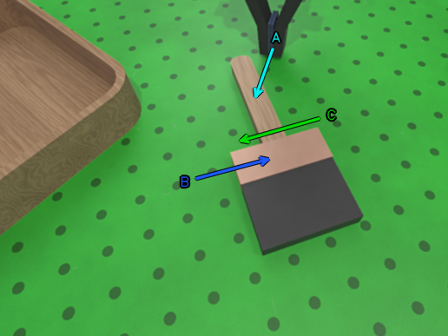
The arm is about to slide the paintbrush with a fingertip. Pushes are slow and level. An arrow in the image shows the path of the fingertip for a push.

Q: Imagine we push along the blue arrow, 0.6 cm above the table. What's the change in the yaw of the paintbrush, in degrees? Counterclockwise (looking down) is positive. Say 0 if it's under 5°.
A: 0
